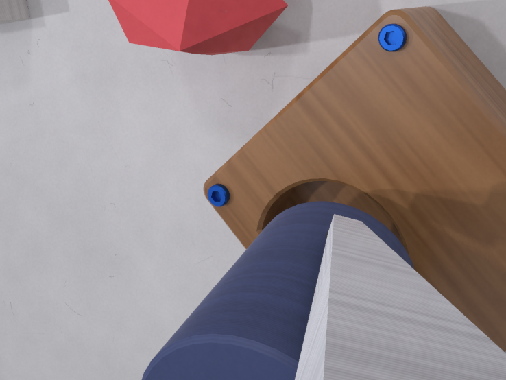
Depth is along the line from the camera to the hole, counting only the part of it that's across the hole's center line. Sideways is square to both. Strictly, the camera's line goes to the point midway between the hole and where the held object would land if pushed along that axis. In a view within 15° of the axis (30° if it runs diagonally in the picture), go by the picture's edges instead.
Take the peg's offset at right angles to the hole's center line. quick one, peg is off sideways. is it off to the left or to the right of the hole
to the right

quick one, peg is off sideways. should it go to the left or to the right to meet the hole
to the left

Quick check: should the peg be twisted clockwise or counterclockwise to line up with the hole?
clockwise

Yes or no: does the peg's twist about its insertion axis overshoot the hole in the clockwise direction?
No

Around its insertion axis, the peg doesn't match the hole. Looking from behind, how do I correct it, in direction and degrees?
Clockwise by 30°

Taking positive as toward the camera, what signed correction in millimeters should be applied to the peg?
-3.6 mm

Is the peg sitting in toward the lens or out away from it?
in

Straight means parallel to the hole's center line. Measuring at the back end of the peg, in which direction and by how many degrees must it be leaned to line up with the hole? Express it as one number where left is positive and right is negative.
+6°

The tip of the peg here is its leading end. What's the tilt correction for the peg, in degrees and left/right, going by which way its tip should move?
6° right

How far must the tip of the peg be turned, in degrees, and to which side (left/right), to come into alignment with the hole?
6 degrees, right
